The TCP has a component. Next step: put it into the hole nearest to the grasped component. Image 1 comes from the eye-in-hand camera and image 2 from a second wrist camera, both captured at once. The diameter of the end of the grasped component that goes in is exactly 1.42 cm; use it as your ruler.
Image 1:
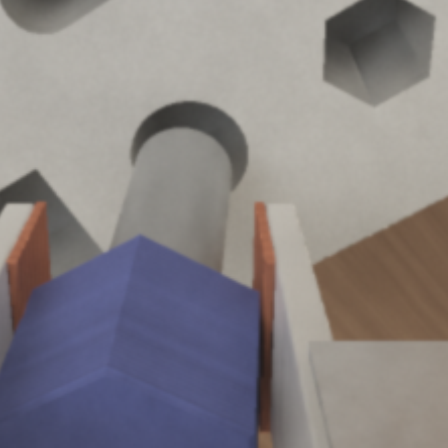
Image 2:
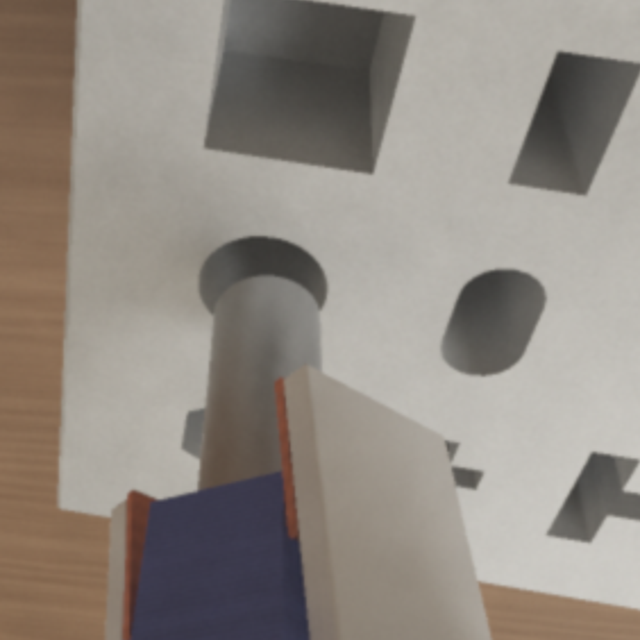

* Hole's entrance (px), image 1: (189, 156)
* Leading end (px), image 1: (183, 172)
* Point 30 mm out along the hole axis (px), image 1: (186, 262)
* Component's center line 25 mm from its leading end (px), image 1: (164, 266)
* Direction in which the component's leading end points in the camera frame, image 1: [0.07, -0.53, 0.84]
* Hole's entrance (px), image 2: (262, 287)
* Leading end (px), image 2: (266, 318)
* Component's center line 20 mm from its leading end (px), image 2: (264, 423)
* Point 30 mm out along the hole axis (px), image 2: (245, 452)
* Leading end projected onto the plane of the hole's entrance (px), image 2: (269, 286)
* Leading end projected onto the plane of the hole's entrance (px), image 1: (184, 152)

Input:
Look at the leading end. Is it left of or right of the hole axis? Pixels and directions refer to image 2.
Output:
Right

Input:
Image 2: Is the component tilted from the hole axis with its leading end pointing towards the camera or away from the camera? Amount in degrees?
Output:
4° away

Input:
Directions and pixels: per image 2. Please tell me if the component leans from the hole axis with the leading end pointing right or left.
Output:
Left

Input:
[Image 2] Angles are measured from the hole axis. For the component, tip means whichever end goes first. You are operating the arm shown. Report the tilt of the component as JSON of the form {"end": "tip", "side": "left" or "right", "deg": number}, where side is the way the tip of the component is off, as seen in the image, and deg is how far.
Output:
{"end": "tip", "side": "left", "deg": 2}
